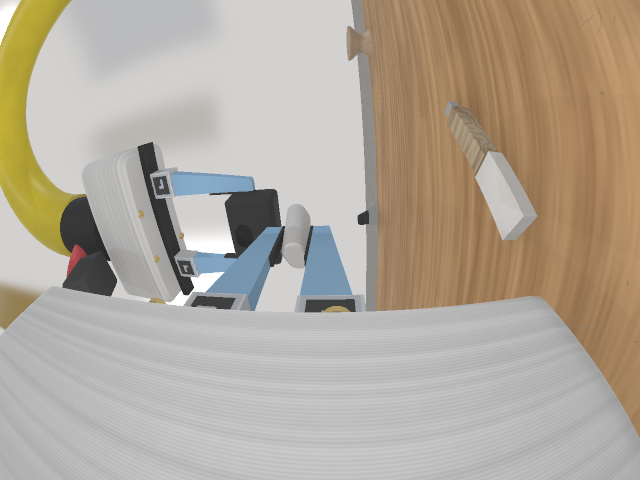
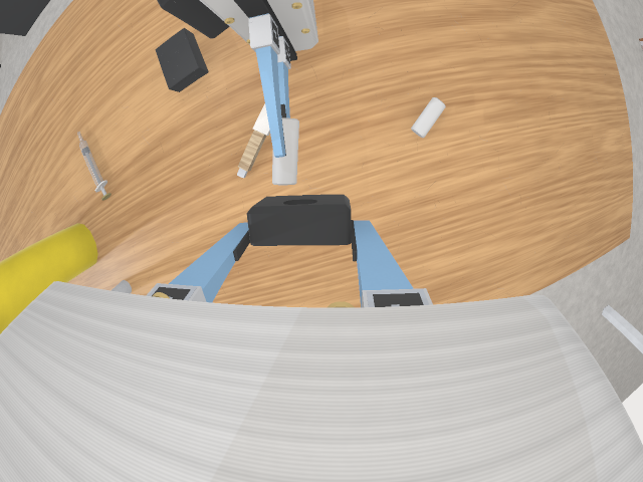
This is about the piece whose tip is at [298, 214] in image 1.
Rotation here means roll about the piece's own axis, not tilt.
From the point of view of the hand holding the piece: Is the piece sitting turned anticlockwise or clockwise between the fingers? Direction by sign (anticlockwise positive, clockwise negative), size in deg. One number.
27

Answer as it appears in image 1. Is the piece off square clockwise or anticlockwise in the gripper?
Anticlockwise

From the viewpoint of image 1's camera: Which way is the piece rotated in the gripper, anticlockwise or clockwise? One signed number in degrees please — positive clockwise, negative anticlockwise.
-27

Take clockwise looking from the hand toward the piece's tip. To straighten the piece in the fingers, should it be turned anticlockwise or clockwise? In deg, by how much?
Clockwise, 27°
